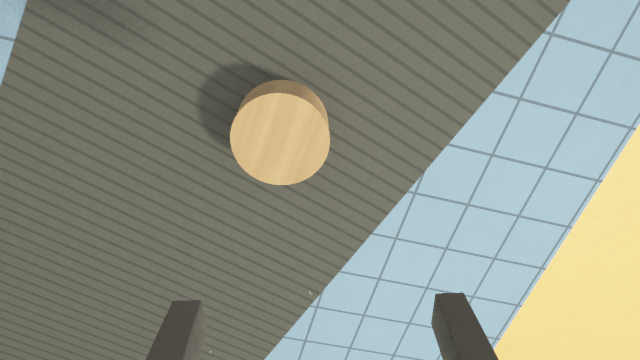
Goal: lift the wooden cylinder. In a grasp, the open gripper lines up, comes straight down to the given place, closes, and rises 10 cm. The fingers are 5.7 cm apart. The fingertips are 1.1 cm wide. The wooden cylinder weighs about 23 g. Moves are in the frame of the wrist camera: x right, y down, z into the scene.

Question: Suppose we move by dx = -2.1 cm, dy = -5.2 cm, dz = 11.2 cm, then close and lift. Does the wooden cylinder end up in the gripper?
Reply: Yes

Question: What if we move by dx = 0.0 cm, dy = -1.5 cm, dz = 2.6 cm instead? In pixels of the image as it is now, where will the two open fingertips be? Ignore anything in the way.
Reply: (227, 240) and (410, 235)

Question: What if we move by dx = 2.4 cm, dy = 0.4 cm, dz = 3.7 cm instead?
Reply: (304, 292) and (473, 288)

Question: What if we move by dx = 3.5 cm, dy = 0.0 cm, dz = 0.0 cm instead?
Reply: (343, 316) and (572, 309)

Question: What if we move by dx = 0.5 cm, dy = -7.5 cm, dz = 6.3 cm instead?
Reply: (259, 76) and (402, 73)

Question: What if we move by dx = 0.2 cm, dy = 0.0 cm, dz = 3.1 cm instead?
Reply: (237, 285) and (414, 280)

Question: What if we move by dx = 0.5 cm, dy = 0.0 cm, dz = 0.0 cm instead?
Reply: (224, 315) and (453, 309)

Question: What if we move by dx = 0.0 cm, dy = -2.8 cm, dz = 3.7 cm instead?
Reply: (234, 196) and (403, 191)
